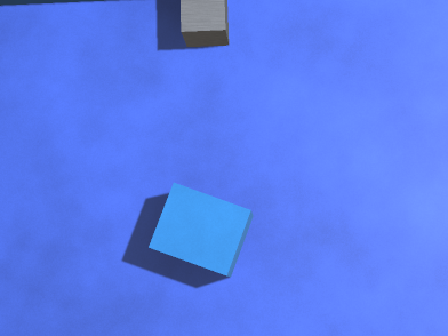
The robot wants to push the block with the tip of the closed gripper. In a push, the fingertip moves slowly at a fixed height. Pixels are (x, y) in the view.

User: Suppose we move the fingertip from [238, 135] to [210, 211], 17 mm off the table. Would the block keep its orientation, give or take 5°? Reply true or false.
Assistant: true
